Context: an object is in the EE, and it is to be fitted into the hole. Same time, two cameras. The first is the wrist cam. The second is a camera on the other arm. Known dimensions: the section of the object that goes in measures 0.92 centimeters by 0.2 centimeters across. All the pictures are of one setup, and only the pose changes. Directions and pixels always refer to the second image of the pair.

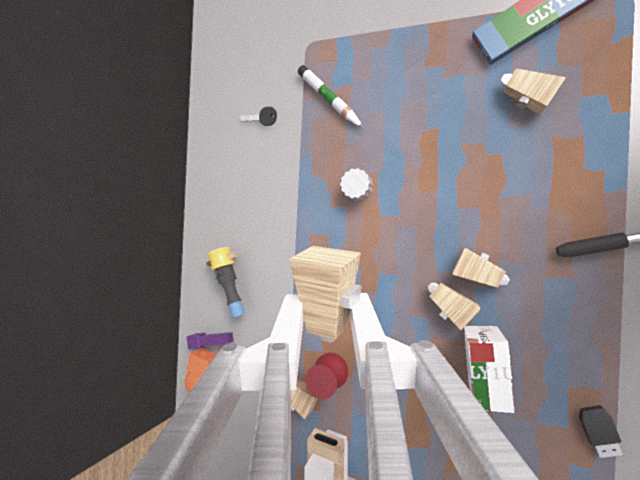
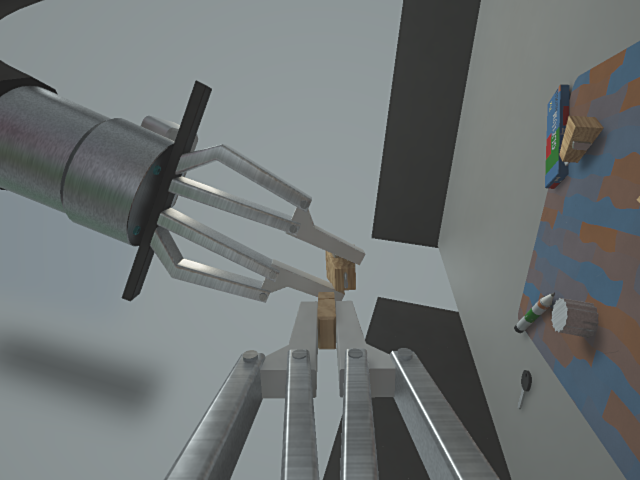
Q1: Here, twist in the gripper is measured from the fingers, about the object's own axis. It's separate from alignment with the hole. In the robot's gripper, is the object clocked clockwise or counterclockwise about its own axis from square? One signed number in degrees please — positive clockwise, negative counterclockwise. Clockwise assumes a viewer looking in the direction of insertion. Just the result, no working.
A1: 28

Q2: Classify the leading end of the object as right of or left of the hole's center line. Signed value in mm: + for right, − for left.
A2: 11.1

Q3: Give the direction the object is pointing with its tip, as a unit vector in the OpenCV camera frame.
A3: [0.03, 0.26, -0.97]

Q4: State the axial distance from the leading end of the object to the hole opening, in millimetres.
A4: 39.4 mm

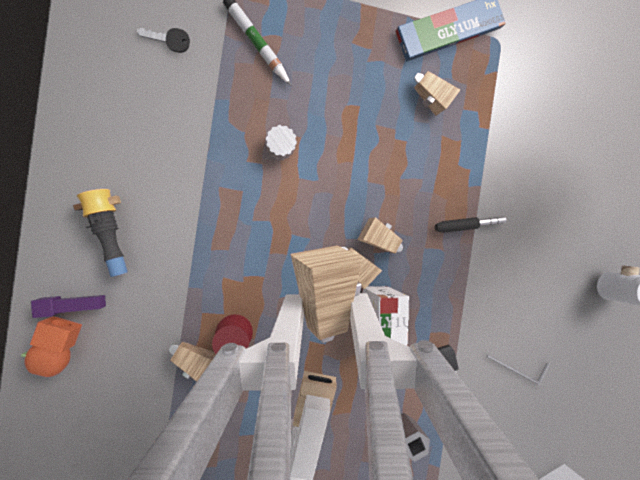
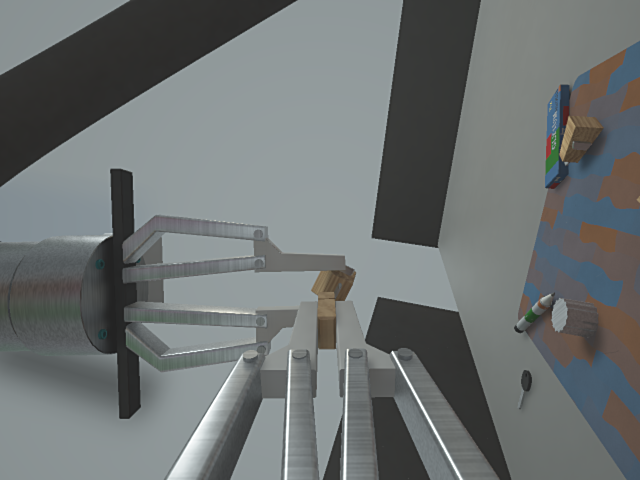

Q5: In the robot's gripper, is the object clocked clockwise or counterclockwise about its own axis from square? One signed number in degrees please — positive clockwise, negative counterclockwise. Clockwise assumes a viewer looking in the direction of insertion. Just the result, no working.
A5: -28

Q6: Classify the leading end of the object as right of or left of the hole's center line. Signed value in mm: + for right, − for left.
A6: 5.5

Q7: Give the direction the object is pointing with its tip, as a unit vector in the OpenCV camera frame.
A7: [0.01, 0.02, -1.00]

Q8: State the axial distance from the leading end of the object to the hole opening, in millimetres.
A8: 15.4 mm

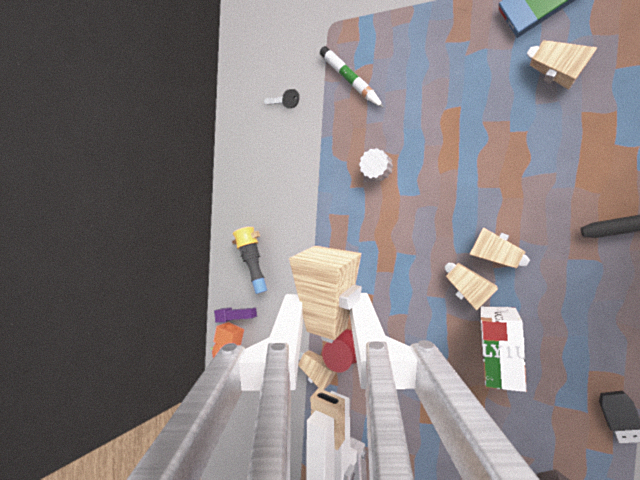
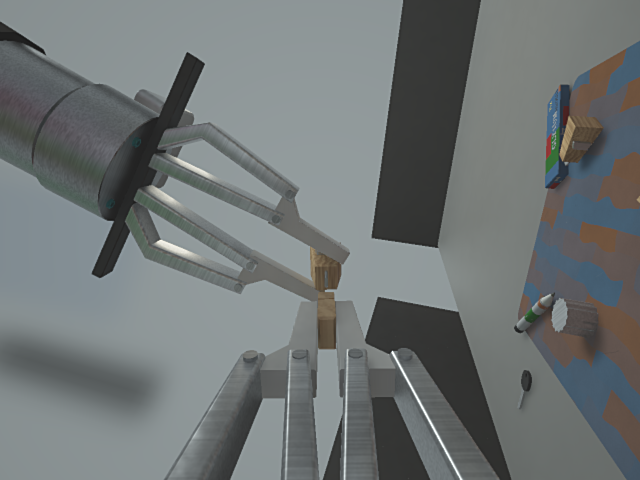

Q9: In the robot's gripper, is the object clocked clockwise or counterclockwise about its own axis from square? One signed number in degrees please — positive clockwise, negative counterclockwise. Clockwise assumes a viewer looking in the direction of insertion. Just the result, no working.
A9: 31

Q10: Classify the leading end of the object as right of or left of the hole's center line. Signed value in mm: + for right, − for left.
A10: 0.1

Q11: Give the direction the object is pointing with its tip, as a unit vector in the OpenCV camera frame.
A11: [-0.01, 0.25, -0.97]

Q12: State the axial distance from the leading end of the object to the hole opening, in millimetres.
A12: 29.6 mm

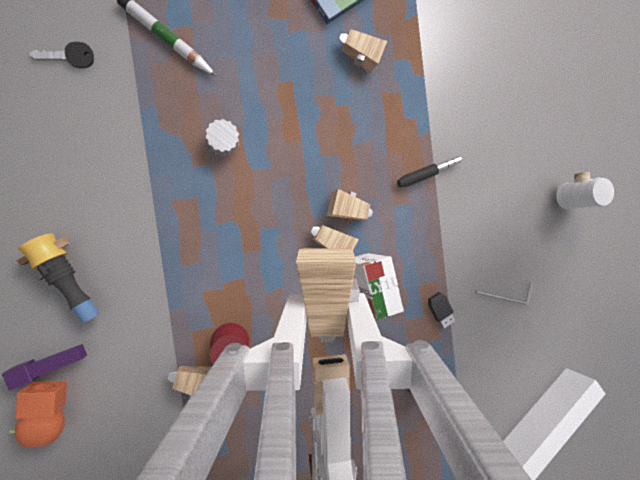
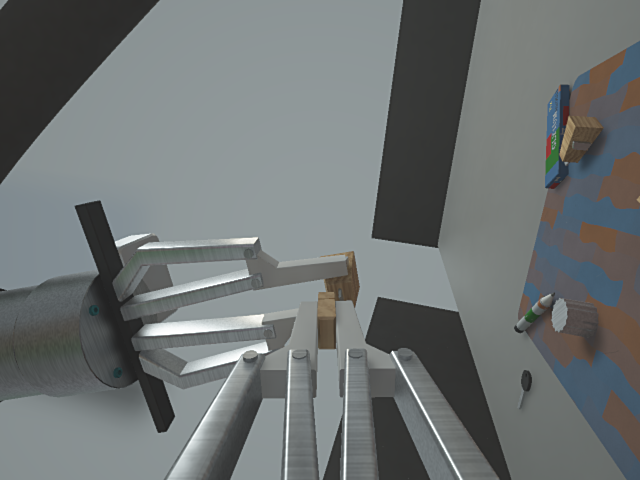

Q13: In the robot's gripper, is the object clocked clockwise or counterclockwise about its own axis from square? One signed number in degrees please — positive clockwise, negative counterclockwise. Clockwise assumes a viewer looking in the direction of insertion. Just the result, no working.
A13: 0

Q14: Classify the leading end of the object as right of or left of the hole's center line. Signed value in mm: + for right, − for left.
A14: 6.9

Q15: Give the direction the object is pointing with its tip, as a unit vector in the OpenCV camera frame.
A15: [-0.04, 0.27, -0.96]

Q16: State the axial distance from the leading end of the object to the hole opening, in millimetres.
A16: 5.2 mm

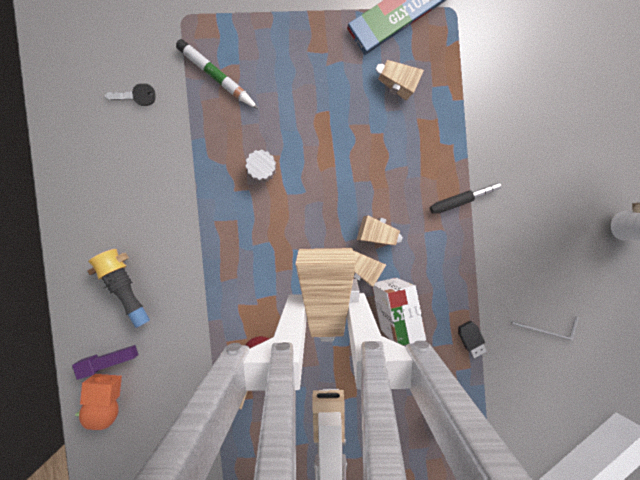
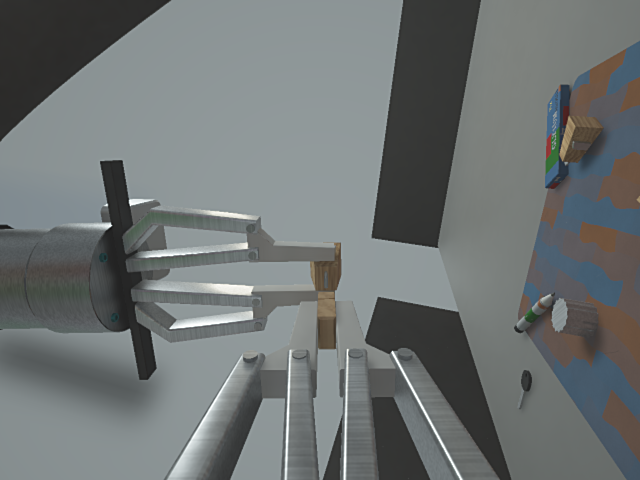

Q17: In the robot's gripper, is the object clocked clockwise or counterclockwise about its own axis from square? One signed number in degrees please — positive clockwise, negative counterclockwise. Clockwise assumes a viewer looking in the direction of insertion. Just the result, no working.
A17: 0

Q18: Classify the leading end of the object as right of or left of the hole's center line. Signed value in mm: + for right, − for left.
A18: 0.0

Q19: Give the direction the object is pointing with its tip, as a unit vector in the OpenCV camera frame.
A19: [-0.01, 0.26, -0.97]

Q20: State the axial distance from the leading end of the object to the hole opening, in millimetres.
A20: 28.4 mm

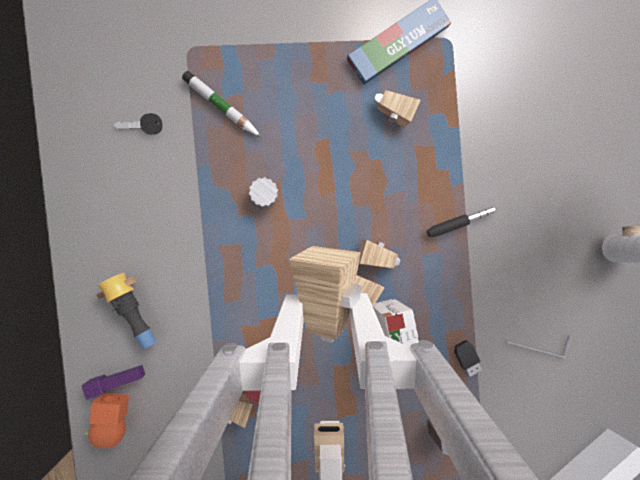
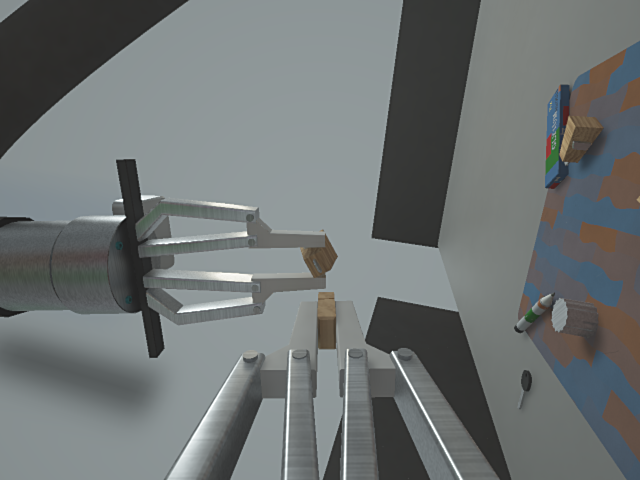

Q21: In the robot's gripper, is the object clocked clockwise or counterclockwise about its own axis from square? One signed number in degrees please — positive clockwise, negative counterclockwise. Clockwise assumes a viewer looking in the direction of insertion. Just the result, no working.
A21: 27

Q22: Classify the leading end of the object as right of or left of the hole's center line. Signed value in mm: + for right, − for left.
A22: -5.1

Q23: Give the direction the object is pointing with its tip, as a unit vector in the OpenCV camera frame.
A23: [-0.01, 0.26, -0.97]

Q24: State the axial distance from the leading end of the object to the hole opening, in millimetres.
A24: 51.8 mm
